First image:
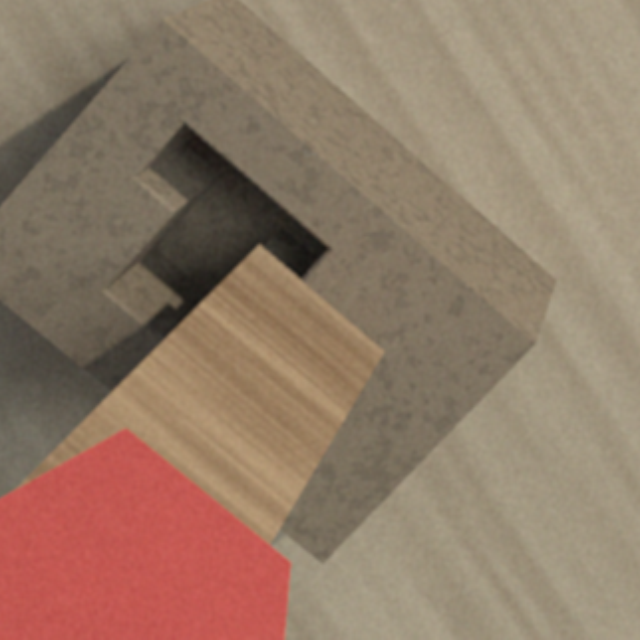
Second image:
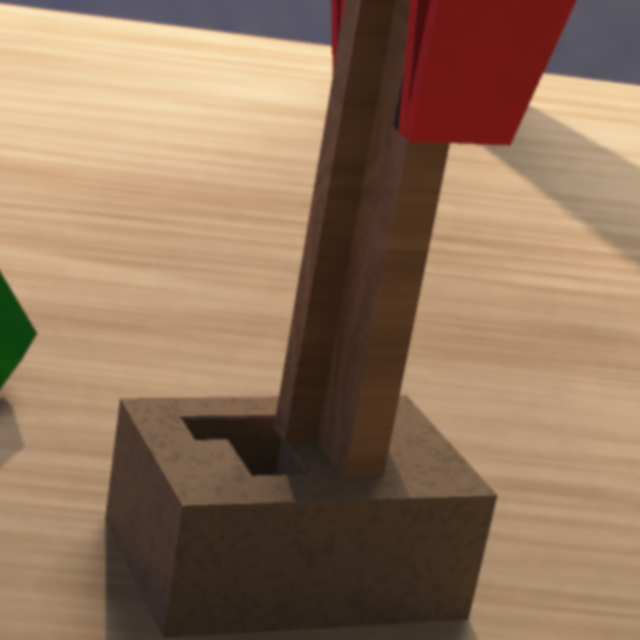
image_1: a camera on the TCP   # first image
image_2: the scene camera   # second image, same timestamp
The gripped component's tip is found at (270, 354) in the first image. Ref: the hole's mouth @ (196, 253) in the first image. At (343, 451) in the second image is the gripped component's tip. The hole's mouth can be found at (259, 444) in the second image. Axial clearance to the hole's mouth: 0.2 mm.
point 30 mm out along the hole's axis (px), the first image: (88, 350)
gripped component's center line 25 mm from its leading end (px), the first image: (196, 448)
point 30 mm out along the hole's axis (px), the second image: (288, 266)
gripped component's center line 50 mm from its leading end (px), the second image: (400, 148)
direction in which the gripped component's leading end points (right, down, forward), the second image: [-0.14, 0.90, 0.41]
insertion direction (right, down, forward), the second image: [-0.14, 0.90, 0.41]
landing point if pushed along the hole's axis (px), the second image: (342, 452)
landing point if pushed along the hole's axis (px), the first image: (270, 354)
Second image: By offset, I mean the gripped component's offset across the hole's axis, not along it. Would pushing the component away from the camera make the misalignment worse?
Yes
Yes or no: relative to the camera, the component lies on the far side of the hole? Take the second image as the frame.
Yes
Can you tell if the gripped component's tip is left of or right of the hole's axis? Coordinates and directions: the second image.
right
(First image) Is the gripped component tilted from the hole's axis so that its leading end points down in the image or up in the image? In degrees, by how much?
0°
